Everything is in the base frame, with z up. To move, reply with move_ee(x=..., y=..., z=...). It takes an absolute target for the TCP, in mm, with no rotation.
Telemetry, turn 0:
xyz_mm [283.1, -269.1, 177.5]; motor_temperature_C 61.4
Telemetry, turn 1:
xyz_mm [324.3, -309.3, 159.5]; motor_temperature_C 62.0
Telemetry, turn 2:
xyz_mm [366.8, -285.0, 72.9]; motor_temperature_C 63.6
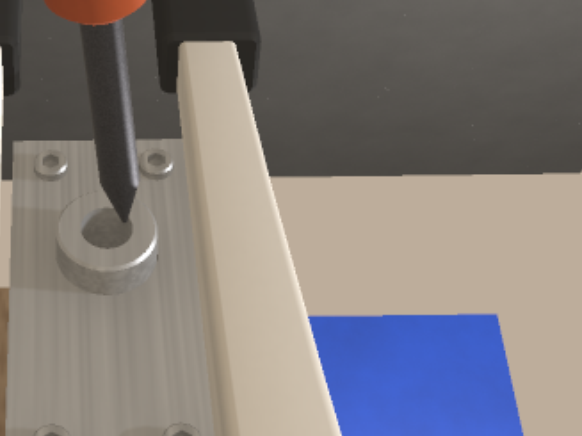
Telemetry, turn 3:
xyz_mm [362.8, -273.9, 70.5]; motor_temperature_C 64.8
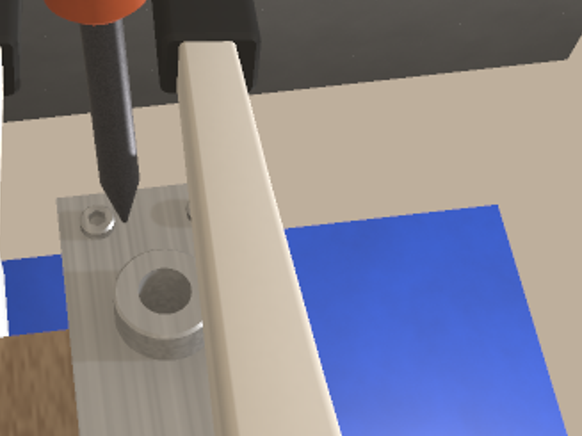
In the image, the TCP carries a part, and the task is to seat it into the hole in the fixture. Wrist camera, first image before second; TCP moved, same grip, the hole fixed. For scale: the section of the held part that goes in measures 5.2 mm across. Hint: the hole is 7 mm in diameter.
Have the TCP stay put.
move_ee(x=362.8, y=-273.9, z=70.5)
